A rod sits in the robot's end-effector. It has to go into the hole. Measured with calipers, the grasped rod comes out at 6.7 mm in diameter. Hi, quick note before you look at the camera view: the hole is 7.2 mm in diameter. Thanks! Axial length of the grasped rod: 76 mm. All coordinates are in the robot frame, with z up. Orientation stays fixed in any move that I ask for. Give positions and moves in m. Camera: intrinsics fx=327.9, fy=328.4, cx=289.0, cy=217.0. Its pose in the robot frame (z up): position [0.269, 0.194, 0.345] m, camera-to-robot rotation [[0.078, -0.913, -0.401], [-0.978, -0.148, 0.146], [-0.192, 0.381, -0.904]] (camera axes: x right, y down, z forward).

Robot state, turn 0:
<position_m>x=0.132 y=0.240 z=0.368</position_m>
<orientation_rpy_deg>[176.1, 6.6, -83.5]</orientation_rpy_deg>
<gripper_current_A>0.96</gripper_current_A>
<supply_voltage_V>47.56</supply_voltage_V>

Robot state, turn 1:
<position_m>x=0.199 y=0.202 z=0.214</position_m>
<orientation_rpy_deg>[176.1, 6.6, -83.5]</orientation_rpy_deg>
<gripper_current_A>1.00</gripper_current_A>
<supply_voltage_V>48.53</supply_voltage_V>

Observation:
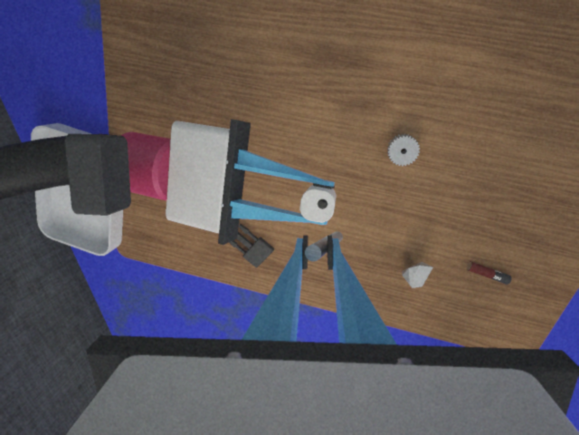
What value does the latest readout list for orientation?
[176.1, 6.6, -83.5]

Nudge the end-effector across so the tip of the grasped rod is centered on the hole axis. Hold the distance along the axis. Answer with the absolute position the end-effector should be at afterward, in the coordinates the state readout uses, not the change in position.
x=0.214 y=0.215 z=0.211

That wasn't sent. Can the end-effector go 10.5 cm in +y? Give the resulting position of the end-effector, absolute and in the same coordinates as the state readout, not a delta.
x=0.199 y=0.307 z=0.214
